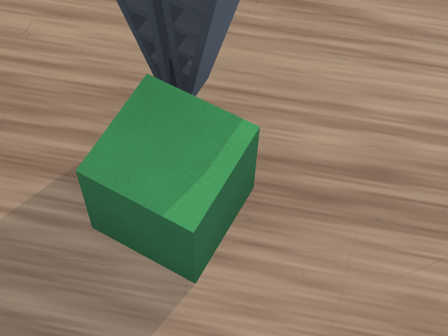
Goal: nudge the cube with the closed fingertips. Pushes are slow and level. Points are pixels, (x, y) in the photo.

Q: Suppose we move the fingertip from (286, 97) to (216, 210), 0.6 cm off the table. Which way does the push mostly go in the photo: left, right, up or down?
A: down

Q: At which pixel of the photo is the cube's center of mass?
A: (171, 179)

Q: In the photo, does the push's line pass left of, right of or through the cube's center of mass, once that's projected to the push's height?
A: Right of it

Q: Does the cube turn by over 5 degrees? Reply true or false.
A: true
